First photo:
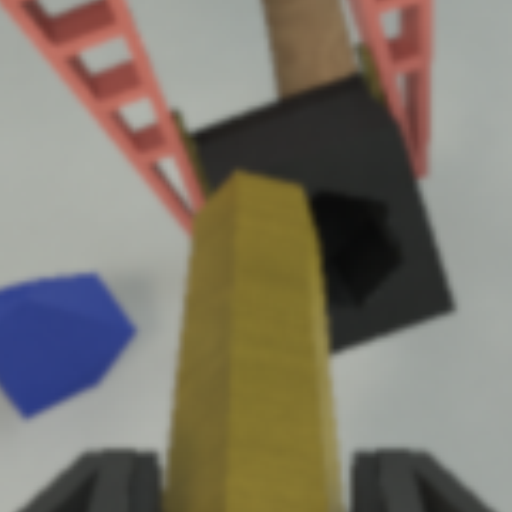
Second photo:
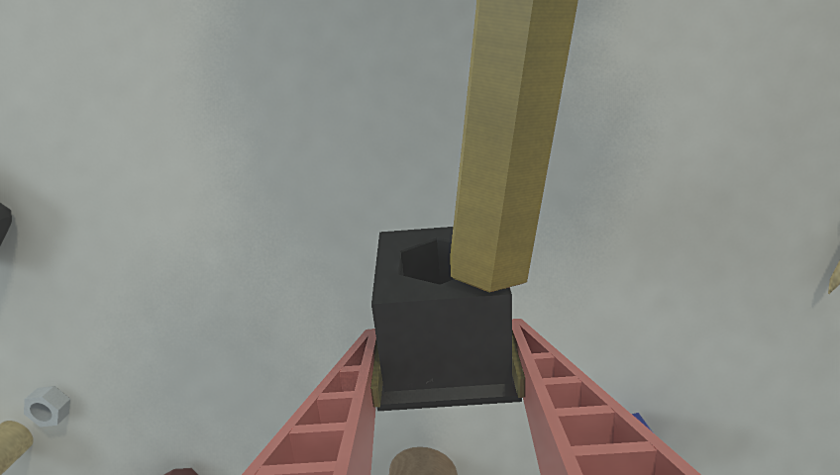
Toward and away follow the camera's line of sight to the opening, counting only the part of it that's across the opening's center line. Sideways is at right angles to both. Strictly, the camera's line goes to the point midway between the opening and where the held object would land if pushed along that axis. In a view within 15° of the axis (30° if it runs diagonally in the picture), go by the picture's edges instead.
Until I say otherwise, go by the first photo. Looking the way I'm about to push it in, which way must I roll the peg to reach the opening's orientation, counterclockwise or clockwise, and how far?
Counterclockwise, 3°.
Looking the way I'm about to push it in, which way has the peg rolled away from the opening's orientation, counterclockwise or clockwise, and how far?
Clockwise, 3°.
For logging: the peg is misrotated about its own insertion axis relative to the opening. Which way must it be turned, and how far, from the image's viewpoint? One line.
counterclockwise 3 degrees
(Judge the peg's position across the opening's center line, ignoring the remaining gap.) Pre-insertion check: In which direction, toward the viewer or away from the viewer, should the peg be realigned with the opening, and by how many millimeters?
Away from the viewer, 8 mm
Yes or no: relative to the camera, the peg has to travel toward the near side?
No
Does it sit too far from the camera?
No.
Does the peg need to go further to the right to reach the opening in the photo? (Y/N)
Y
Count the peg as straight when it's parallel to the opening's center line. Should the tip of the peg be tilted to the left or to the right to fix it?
The tip should be tilted to the left.
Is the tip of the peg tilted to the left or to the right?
The tip is tilted to the right.
